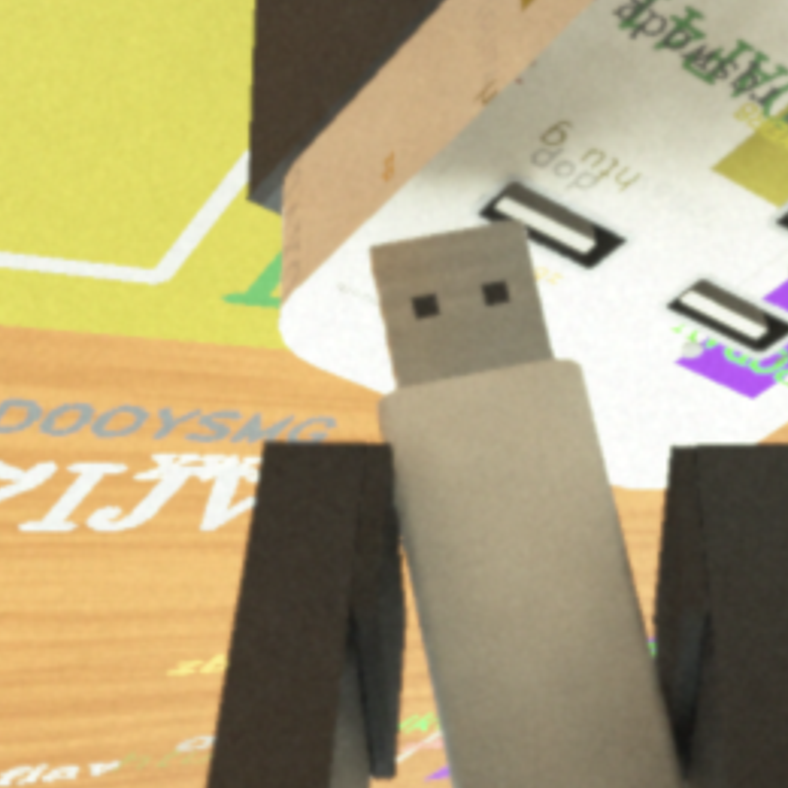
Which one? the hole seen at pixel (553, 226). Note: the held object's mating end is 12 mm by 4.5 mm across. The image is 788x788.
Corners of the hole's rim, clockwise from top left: (474, 214), (513, 179), (629, 239), (590, 271)
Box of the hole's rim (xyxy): [474, 179, 629, 271]
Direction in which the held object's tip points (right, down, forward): [-0.21, -0.94, 0.27]
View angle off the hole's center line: 48.3°
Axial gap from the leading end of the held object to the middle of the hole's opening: 5.3 mm
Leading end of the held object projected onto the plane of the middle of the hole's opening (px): (442, 190)
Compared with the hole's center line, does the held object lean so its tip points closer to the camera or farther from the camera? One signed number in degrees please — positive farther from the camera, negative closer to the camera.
-19.1
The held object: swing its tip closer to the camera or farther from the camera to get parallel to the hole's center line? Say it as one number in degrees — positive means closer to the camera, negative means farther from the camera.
-19.1
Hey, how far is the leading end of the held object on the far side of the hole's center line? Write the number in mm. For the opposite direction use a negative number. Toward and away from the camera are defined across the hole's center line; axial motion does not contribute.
-5.3
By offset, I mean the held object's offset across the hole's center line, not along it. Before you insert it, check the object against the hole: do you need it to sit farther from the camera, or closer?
Farther
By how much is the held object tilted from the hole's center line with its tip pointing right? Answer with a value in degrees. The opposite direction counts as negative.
-7.7
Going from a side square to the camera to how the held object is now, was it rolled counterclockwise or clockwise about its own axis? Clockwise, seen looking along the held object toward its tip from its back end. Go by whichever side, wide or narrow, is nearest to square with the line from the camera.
Clockwise
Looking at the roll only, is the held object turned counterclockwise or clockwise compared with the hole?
Counterclockwise
